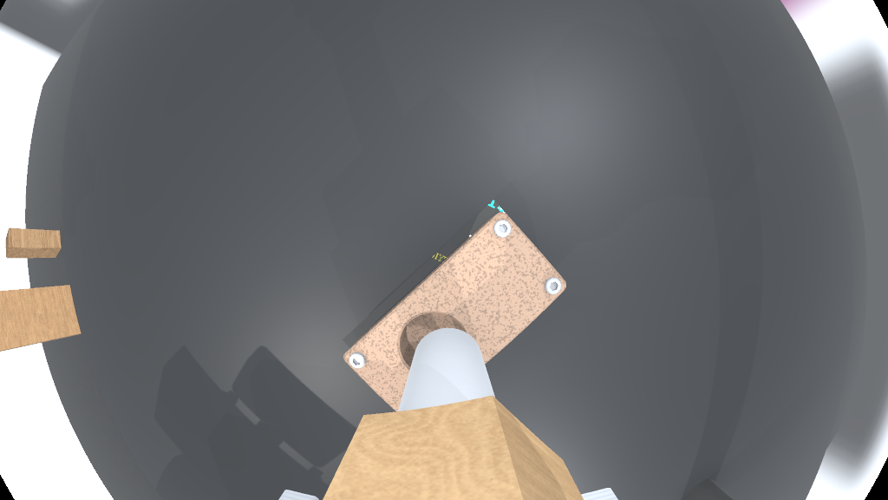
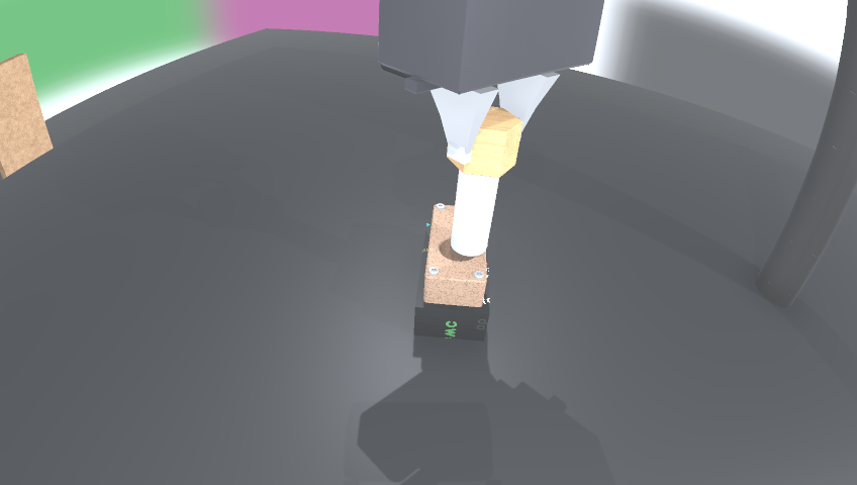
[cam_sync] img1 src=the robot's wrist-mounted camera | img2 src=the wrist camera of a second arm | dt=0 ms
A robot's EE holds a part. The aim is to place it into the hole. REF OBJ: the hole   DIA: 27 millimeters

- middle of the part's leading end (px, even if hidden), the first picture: [447, 357]
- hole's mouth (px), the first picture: [433, 346]
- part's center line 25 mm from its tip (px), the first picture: [448, 386]
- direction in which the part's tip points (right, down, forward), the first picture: [0.02, 0.00, 1.00]
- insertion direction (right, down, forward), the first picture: [0.02, 0.02, 1.00]
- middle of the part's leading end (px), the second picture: [468, 246]
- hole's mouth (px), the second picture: [458, 248]
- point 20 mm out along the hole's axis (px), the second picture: [460, 225]
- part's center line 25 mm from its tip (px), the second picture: [472, 218]
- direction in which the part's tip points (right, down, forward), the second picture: [-0.06, 0.77, 0.63]
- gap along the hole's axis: 2 mm
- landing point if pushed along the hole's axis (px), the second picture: [468, 248]
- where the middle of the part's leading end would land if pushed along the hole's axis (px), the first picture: [447, 356]
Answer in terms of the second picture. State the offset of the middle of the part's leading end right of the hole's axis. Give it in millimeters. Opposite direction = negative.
7
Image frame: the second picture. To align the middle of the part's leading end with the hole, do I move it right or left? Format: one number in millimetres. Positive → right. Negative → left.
-7
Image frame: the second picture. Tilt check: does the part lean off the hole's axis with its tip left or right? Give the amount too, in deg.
1° left
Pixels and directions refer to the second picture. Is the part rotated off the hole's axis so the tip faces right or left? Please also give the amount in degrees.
1° left
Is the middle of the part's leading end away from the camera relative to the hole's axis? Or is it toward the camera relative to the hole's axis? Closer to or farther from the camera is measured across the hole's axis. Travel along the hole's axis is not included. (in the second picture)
away
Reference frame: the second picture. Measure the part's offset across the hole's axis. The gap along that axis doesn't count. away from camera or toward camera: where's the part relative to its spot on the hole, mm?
away from camera, 2 mm
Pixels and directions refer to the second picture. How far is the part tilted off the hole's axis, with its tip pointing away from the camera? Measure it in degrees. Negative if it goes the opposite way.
1
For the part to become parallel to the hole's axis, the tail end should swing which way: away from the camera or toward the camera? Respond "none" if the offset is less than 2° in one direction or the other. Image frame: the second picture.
none
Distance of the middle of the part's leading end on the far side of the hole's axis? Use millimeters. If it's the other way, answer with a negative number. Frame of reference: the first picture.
4
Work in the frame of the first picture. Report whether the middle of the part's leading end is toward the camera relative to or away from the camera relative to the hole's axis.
away
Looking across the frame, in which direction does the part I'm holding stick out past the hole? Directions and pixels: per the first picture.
To the right.
